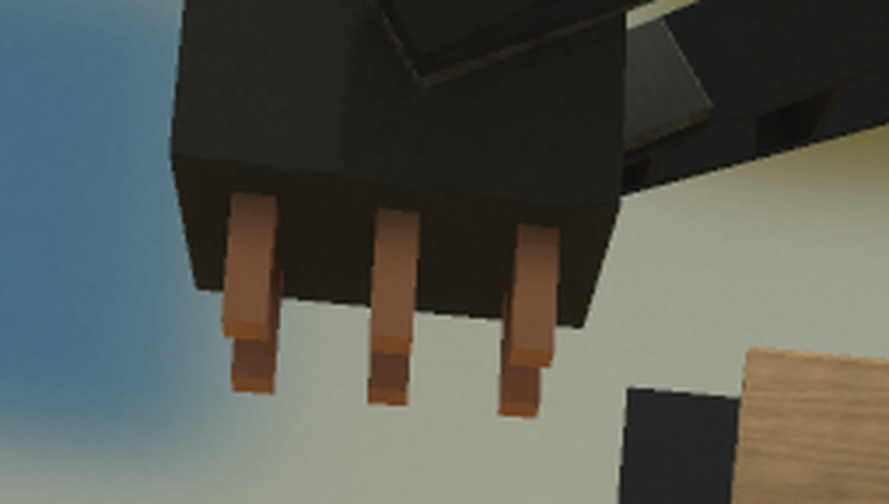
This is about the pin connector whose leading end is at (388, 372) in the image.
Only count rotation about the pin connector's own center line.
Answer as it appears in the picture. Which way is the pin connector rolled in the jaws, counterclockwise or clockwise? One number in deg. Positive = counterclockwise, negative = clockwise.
+1
